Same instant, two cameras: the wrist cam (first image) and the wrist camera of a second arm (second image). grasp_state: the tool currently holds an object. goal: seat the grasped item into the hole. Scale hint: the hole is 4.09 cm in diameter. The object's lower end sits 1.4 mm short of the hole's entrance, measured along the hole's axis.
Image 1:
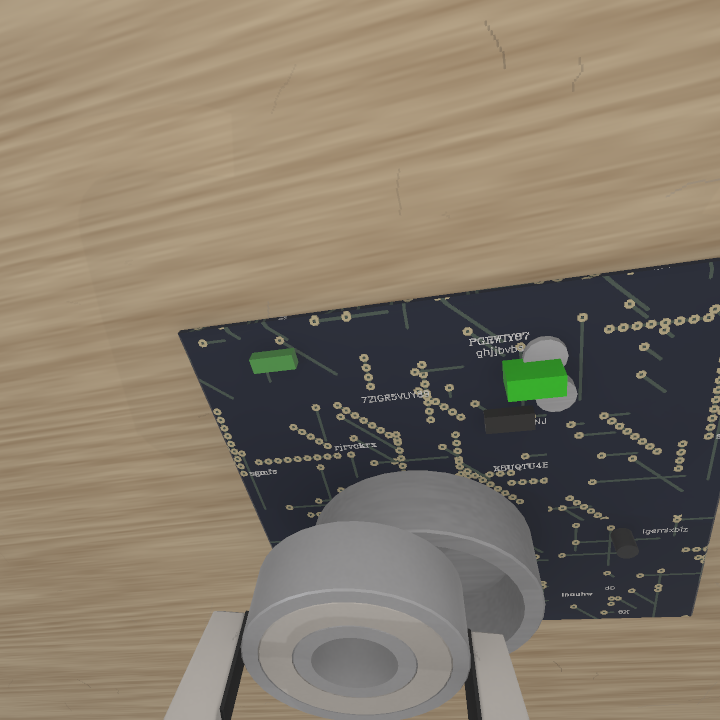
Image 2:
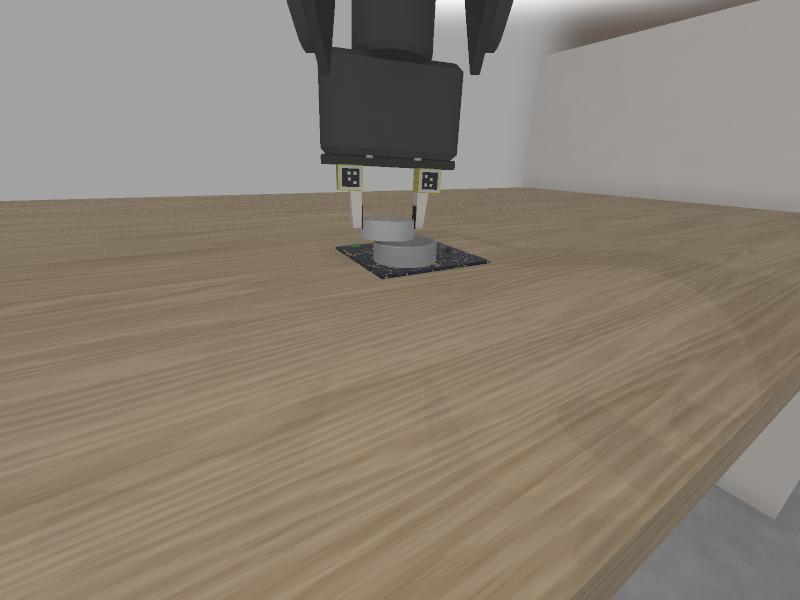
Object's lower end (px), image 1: [359, 593]
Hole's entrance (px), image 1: [421, 609]
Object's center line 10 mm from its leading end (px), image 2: [387, 224]
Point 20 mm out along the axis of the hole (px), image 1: [421, 719]
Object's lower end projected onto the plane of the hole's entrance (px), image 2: [387, 239]
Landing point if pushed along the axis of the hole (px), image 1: [359, 586]
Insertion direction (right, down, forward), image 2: [-0.02, 0.93, 0.37]
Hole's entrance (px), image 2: [405, 240]
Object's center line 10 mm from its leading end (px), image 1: [355, 642]

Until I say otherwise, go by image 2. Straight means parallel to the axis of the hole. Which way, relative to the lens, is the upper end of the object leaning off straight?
Away from the lens

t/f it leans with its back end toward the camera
false

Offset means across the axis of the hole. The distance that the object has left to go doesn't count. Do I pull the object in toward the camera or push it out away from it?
Pull it in toward the camera, 2 mm.
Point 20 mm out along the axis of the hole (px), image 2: [405, 213]
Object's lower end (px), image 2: [387, 237]

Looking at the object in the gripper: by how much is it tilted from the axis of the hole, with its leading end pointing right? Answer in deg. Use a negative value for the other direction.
-1
